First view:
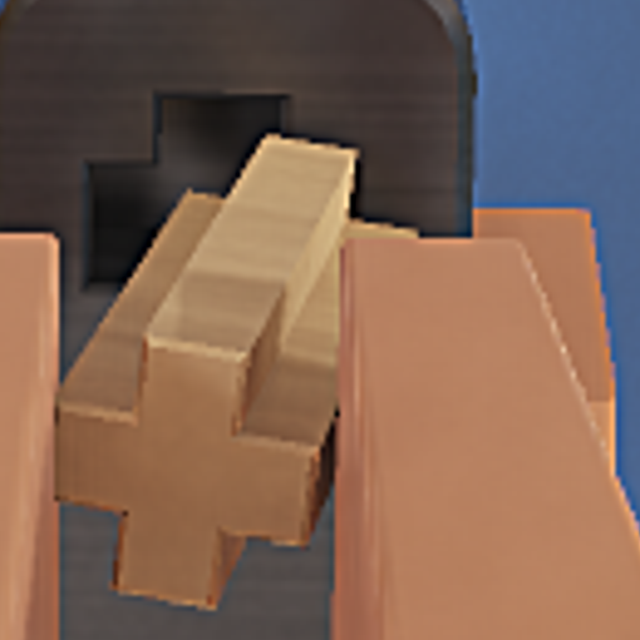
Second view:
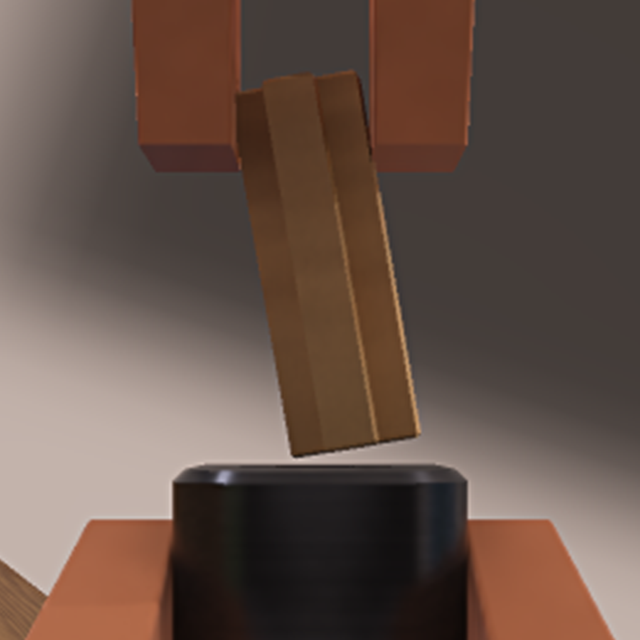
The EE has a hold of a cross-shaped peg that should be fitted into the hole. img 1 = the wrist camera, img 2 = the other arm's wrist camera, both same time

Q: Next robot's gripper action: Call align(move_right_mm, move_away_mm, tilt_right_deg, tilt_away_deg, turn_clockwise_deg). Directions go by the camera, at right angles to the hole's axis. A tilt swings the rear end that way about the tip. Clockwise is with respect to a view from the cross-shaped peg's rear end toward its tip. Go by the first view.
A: align(-3.3, -0.8, 10, 1, -7)

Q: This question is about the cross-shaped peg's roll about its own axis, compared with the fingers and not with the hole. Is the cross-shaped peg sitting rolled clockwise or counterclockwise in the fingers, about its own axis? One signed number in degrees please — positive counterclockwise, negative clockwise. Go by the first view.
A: -6.7
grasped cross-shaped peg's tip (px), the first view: (296, 253)
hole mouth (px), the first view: (220, 229)
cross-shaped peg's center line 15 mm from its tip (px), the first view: (240, 359)
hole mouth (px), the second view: (315, 466)
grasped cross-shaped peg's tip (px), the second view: (357, 447)
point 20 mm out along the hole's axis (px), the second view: (315, 213)
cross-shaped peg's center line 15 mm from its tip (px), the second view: (324, 260)
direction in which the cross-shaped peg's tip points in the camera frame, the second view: [0.17, 0.98, 0.04]
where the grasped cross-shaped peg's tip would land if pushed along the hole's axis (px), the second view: (357, 466)
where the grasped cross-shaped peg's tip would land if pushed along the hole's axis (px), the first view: (296, 243)

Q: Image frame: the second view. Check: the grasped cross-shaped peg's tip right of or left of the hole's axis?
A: right

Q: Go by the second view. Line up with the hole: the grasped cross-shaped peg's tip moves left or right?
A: left
